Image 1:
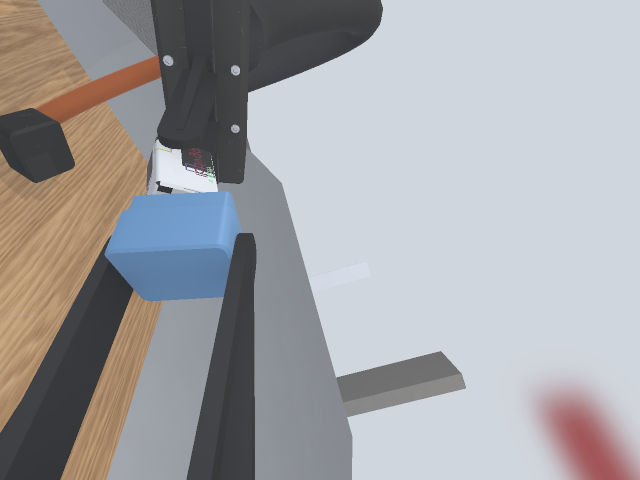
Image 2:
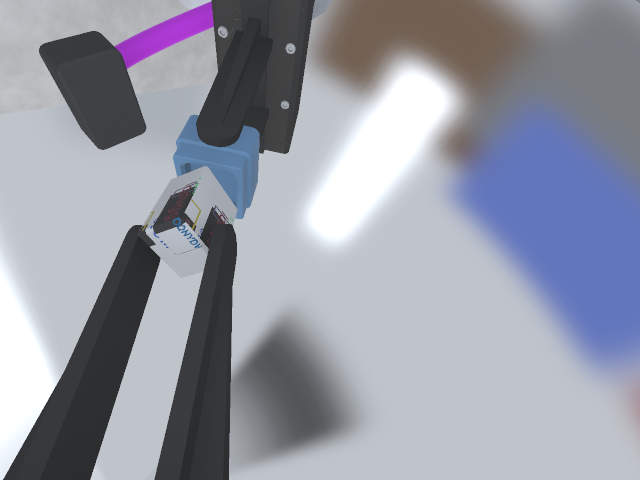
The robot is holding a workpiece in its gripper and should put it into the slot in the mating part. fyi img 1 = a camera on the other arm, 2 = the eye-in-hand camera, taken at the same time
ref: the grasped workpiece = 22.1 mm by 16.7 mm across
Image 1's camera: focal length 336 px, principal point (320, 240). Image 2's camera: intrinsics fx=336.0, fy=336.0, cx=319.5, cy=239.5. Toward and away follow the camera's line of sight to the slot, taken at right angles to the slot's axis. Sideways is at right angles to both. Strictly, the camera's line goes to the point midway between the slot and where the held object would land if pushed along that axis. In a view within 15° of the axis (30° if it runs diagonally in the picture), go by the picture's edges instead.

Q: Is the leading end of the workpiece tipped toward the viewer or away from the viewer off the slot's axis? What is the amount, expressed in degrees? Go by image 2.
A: away, 15°
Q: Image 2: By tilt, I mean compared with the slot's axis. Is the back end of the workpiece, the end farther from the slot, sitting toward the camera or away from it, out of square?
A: Toward the camera
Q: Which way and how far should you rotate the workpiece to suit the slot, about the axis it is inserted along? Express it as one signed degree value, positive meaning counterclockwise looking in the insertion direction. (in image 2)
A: -33°
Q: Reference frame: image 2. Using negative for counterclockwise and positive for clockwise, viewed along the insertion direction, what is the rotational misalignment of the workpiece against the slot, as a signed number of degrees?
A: -33°
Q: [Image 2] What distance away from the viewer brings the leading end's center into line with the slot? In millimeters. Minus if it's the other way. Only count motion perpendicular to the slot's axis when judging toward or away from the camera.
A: 5
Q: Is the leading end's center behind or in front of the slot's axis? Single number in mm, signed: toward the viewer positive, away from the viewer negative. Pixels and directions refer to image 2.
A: 5
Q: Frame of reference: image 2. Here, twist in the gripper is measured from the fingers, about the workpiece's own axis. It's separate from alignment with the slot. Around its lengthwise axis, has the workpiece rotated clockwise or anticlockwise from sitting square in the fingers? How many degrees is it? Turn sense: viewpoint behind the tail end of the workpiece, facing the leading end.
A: anticlockwise, 21°
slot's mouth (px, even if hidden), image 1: (193, 219)
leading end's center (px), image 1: (183, 207)
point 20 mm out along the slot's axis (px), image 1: (202, 181)
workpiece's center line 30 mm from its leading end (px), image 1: (179, 162)
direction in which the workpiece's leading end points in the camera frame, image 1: [0.31, 0.70, -0.64]
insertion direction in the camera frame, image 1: [0.07, 0.78, -0.62]
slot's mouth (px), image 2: (211, 190)
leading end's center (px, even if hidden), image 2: (205, 194)
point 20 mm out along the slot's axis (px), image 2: (195, 229)
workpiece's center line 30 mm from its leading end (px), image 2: (182, 247)
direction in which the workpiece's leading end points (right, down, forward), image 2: [-0.01, -0.66, 0.75]
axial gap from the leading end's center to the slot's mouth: 7 mm
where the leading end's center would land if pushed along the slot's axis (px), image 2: (210, 182)
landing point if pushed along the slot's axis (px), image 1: (179, 220)
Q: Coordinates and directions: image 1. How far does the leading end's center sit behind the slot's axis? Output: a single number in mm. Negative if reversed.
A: 2
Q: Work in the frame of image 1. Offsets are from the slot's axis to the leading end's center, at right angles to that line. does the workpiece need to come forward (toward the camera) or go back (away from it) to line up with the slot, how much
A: forward, 2 mm
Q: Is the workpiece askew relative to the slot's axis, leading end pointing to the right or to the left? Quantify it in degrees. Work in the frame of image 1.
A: right, 11°
